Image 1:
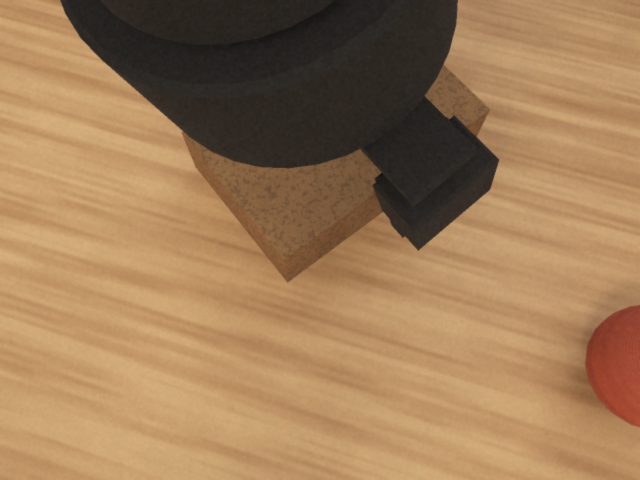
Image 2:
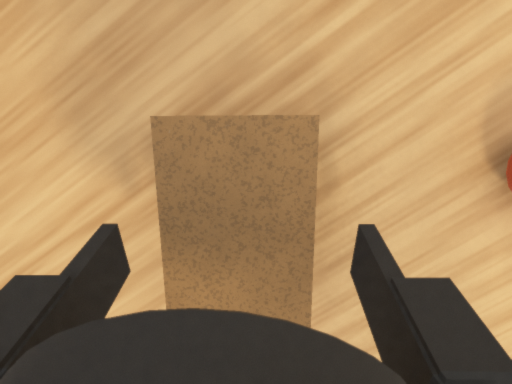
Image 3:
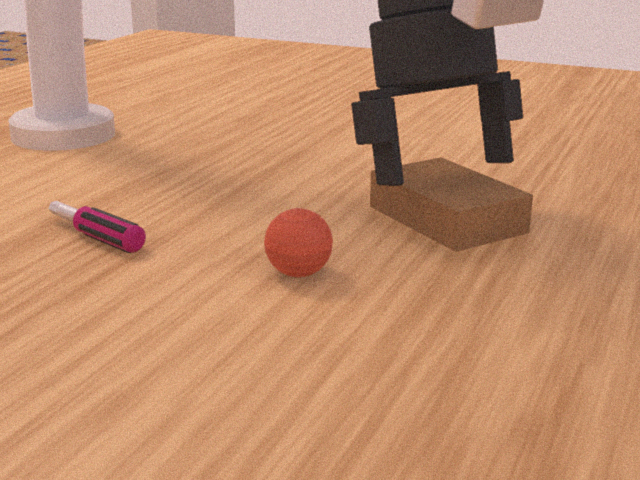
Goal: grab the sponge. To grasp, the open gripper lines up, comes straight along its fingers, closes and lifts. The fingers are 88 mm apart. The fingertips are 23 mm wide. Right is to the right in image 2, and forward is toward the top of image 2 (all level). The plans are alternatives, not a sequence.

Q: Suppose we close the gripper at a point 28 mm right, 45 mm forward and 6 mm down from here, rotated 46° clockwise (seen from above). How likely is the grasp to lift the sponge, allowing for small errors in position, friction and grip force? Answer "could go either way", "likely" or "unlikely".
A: unlikely

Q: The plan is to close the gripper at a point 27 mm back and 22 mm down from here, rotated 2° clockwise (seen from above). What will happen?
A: It's held firmly, and lifts cleanly.

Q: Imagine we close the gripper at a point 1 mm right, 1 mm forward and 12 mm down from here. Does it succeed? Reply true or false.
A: true

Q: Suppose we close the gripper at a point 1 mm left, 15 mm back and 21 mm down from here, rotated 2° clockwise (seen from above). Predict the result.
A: It's held firmly, and lifts cleanly.

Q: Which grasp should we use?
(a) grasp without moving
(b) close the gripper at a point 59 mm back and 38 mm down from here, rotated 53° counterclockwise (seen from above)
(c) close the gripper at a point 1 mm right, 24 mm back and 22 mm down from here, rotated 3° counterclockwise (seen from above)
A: (c)

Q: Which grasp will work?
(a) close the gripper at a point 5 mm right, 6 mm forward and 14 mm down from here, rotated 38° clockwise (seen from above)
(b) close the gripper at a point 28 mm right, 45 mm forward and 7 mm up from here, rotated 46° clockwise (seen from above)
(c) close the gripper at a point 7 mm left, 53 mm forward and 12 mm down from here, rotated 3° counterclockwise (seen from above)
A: (c)

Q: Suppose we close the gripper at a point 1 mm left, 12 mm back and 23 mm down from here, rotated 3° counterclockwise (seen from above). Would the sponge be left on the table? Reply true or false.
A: false

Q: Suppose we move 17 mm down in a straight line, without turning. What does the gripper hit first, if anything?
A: Nothing
